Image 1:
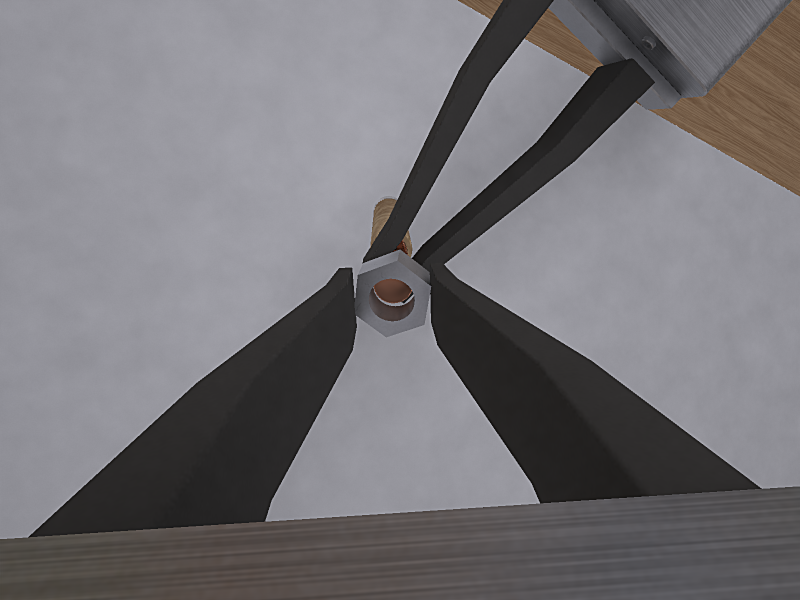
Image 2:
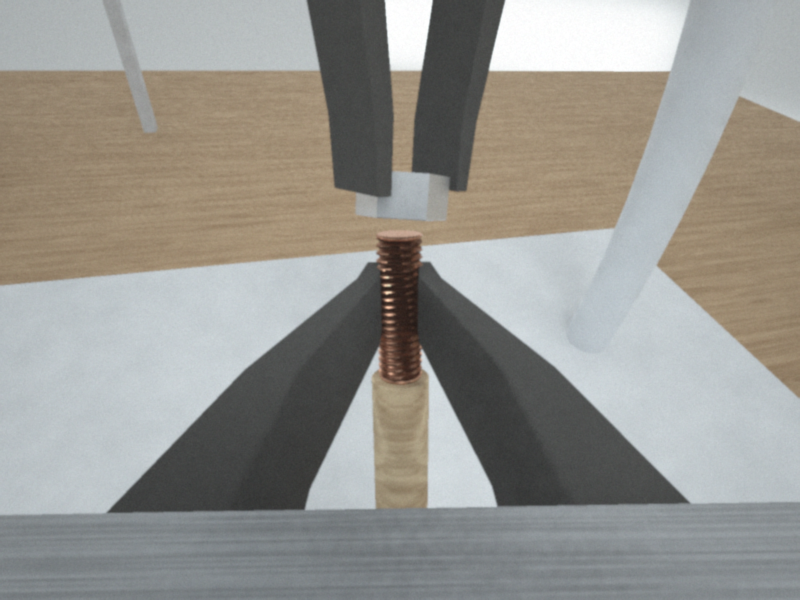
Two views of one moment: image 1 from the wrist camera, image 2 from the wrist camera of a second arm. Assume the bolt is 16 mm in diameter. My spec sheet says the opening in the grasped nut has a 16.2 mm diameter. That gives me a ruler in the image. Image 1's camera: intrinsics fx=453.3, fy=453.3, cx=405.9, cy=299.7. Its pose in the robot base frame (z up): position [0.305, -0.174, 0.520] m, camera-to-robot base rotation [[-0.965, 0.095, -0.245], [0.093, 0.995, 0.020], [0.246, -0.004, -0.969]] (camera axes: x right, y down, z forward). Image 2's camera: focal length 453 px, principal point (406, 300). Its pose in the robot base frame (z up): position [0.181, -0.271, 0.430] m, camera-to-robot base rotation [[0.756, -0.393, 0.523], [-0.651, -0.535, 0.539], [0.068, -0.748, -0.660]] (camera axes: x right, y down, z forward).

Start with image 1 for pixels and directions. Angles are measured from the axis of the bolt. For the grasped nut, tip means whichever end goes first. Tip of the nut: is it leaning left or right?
Right.
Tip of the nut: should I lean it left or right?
Left.
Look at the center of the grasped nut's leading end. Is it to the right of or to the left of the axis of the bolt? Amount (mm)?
0.5 mm right
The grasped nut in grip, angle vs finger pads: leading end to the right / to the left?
right
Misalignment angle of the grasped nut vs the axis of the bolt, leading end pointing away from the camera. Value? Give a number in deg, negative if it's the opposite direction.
-1
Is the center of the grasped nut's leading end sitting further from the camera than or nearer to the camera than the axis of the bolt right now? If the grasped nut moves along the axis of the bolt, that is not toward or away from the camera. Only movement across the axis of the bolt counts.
nearer
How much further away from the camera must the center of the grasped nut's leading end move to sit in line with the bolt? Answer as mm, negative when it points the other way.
+1.5
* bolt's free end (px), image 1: (393, 285)
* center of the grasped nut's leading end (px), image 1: (394, 286)
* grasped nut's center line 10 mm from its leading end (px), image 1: (392, 296)
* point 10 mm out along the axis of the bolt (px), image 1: (394, 294)
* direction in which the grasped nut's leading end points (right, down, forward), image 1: [0.05, -0.38, 0.92]
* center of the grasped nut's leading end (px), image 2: (400, 217)
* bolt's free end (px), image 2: (399, 233)
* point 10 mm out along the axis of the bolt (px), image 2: (398, 202)
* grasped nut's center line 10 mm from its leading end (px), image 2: (402, 185)
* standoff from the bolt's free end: 5.4 mm
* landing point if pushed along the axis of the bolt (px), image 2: (401, 234)
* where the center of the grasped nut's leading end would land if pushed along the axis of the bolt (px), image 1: (394, 281)
